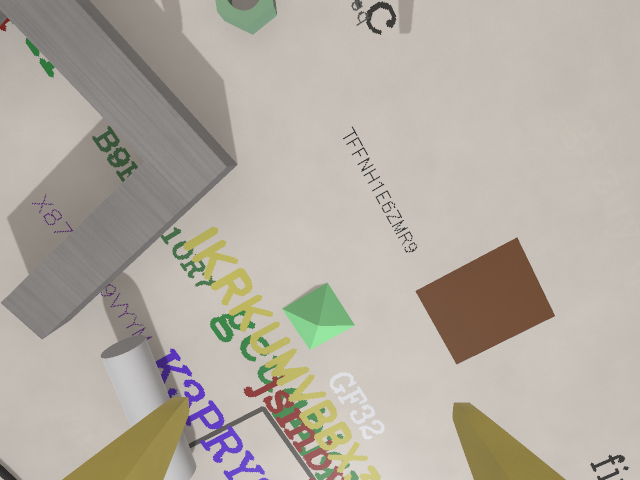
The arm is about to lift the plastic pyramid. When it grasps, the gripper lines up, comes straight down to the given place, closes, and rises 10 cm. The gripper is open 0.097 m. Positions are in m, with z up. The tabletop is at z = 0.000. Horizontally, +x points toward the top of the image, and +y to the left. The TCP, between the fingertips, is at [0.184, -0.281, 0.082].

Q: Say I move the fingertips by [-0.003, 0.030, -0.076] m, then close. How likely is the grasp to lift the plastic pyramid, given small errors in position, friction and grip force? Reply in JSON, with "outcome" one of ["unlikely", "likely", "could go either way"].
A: {"outcome": "unlikely"}

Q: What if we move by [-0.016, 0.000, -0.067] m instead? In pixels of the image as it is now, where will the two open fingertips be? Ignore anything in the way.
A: [233, 351] and [410, 354]
